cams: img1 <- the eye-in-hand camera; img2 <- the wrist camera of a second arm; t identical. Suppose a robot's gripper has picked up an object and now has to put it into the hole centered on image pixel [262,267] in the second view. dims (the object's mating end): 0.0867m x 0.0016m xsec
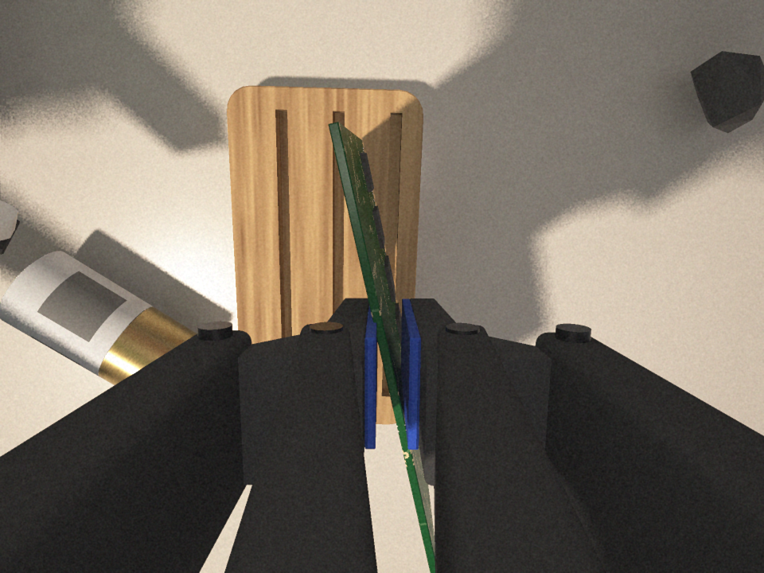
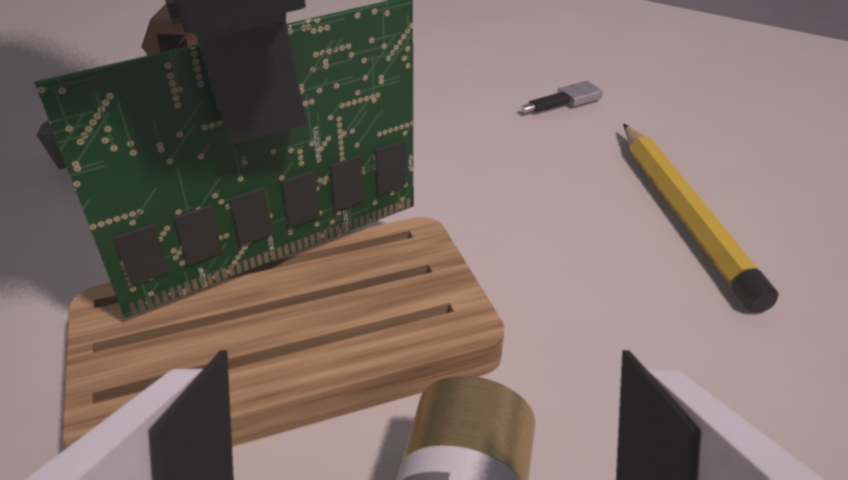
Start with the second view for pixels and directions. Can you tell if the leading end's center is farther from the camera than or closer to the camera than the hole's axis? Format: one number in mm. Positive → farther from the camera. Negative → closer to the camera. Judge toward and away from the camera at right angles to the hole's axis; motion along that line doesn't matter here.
0.3
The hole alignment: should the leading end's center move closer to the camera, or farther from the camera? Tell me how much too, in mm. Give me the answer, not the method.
Closer, 0.3 mm
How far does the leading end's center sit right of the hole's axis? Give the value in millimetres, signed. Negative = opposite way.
5.8
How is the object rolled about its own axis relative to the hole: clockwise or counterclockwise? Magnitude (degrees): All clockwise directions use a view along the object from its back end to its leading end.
Counterclockwise, 14°
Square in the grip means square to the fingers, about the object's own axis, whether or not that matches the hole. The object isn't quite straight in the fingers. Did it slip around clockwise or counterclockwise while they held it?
It slipped around counterclockwise, 12 degrees.
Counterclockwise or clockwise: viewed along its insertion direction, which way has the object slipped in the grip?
It has slipped counterclockwise in the grip.
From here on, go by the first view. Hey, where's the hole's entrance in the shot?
(391, 265)
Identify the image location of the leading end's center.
(390, 285)
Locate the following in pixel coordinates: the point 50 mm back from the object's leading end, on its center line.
(390, 347)
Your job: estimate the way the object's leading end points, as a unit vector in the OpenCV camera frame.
[0.02, -0.25, 0.97]
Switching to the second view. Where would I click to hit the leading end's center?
(281, 255)
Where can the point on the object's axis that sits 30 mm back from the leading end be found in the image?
(267, 165)
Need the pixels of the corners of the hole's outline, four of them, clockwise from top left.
(95, 299), (408, 231), (412, 237), (95, 308)
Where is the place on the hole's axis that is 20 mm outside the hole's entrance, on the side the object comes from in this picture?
(251, 209)
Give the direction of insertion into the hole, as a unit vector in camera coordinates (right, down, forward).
[-0.01, 0.78, 0.63]
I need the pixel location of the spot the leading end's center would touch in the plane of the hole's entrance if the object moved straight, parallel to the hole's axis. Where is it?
(283, 262)
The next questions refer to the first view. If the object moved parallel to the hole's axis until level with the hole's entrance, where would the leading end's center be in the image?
(390, 283)
